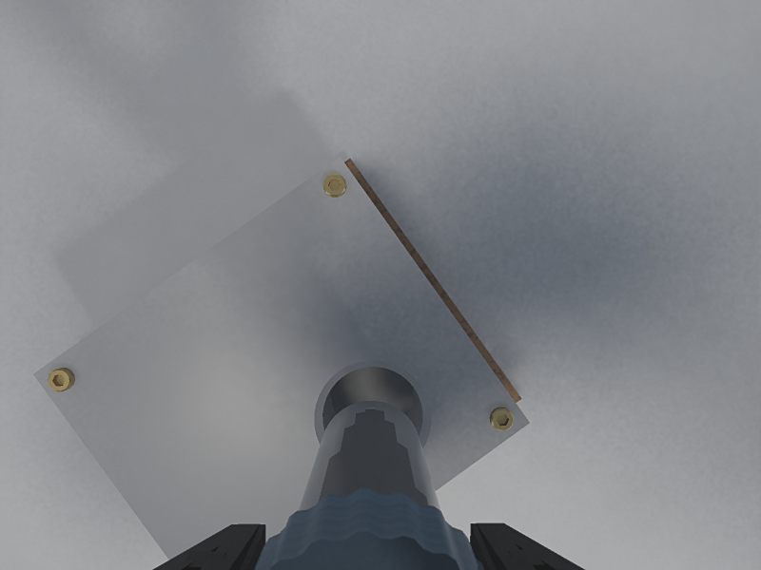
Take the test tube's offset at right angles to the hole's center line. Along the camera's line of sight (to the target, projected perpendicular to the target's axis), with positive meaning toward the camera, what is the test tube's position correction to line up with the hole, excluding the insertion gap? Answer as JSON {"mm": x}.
{"mm": 3.7}
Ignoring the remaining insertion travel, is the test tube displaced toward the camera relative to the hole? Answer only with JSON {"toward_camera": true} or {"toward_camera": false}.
{"toward_camera": false}
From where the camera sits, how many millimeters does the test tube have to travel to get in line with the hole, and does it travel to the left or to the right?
0.6 mm, to the right
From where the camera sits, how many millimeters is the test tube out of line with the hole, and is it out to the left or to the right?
0.6 mm, to the left
